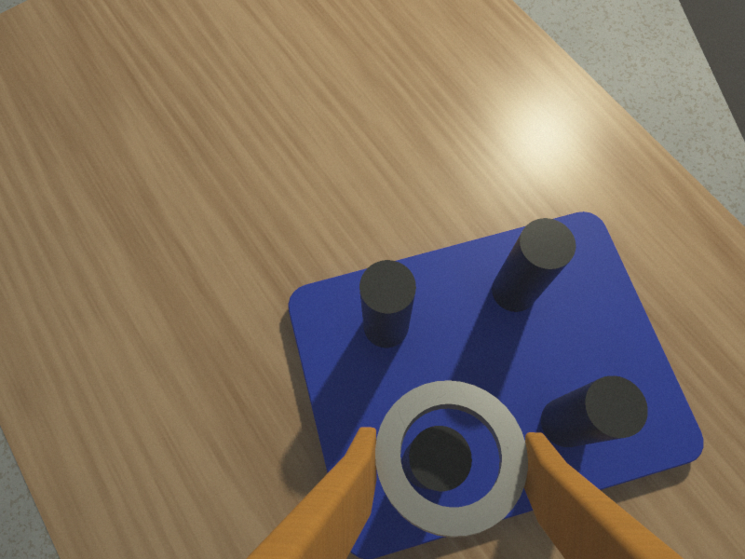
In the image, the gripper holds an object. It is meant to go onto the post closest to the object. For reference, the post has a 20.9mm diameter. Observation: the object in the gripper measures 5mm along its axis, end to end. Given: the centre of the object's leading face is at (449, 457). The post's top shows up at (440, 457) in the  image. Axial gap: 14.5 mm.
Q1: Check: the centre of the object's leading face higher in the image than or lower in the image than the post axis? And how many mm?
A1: 0 mm

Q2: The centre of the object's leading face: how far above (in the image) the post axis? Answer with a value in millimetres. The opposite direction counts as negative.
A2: 0

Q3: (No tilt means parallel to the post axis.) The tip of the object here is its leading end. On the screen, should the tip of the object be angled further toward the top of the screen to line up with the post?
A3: Yes

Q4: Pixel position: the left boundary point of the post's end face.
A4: (409, 457)

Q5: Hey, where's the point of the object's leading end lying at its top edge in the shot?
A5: (445, 386)

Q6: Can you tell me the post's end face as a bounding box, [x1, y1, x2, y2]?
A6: [409, 425, 471, 491]

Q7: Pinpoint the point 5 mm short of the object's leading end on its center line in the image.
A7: (450, 453)

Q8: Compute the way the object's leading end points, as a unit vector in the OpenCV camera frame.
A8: [0.08, 0.47, 0.88]

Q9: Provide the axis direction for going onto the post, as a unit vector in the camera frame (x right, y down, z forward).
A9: [0.02, 0.33, 0.94]

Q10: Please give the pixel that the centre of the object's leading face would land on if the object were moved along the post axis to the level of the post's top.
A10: (444, 458)

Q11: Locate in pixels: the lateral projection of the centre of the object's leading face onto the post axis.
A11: (445, 456)

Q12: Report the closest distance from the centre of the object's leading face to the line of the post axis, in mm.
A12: 1 mm
